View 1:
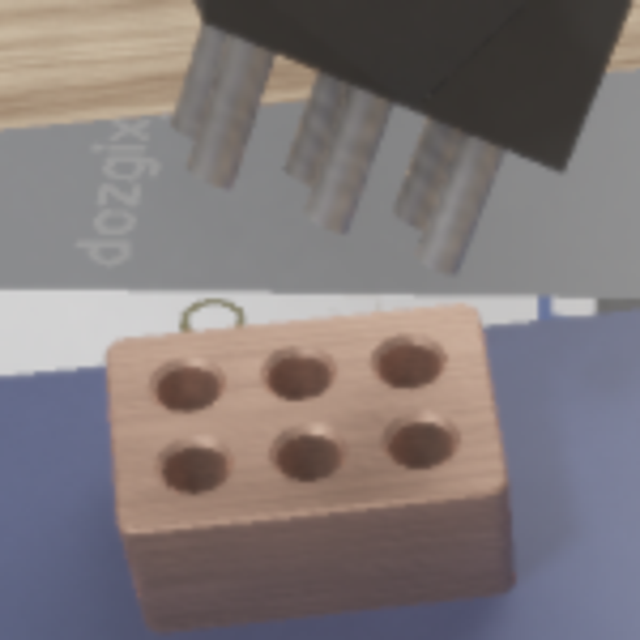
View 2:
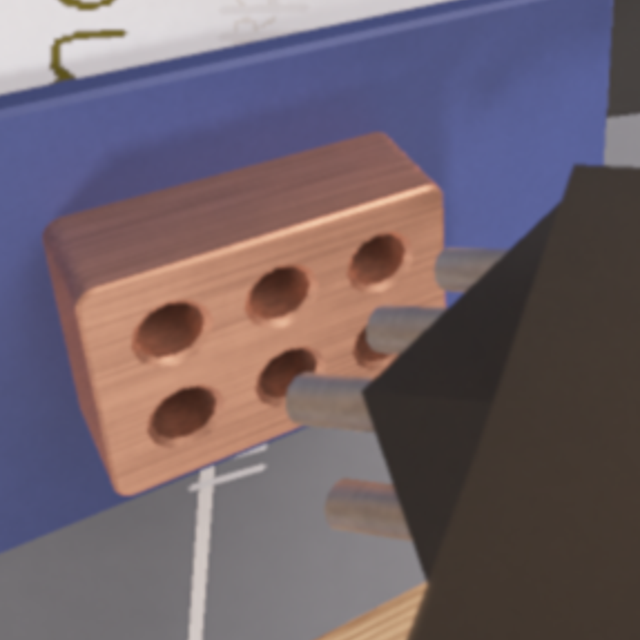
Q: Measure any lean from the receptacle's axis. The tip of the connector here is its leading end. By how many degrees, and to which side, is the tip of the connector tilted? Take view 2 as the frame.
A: 34° to the left
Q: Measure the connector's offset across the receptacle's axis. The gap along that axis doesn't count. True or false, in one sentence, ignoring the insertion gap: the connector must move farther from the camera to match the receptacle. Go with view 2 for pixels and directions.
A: True, it must move farther from the camera.
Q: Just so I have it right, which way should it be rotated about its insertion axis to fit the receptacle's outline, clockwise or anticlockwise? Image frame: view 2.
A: Clockwise
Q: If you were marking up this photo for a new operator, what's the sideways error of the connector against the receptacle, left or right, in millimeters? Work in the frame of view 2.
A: Right, 6.9 mm
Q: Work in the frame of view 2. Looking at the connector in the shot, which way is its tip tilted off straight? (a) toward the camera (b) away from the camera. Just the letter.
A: b
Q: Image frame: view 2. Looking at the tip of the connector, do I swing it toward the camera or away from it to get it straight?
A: Toward
